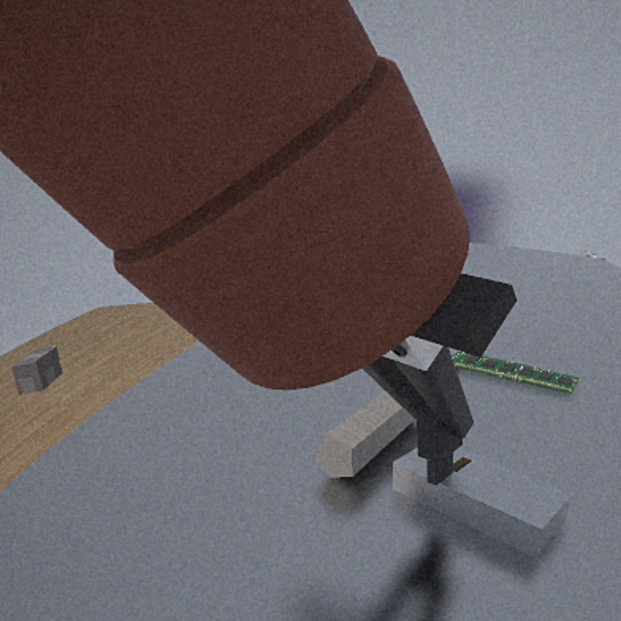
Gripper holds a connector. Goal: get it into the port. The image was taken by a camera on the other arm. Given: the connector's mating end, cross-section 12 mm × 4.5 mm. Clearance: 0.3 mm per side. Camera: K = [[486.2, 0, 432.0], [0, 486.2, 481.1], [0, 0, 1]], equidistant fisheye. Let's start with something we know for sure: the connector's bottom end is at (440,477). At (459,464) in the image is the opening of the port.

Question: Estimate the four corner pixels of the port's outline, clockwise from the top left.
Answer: (446,468), (462,456), (472,460), (456,472)

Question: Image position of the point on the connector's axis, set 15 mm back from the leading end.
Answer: (440,444)

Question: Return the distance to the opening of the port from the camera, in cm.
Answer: 20.3 cm

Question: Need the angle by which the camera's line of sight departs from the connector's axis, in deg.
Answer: 59

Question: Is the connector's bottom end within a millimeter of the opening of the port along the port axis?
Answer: yes

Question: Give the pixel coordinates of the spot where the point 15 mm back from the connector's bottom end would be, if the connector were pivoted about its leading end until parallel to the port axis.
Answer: (442,444)

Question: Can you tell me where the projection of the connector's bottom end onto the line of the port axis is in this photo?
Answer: (459,463)

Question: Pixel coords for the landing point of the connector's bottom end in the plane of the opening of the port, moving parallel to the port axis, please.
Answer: (440,478)

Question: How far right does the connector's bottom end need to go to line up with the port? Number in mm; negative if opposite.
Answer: 7.3

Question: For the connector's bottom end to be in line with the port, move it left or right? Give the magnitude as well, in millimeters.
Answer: 7.3 mm right

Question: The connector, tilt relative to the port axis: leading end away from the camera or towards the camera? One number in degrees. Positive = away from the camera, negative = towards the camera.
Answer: -2

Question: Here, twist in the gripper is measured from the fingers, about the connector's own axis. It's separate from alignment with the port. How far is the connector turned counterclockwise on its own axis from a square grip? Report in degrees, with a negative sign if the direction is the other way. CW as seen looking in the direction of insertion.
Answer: 3

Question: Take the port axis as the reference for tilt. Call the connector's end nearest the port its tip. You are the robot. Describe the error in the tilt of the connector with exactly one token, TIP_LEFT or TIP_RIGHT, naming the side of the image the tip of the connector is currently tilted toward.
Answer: TIP_RIGHT

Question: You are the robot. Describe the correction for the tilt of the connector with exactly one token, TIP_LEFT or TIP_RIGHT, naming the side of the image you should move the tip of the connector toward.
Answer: TIP_LEFT

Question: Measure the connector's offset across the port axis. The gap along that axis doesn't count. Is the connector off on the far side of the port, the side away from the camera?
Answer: No
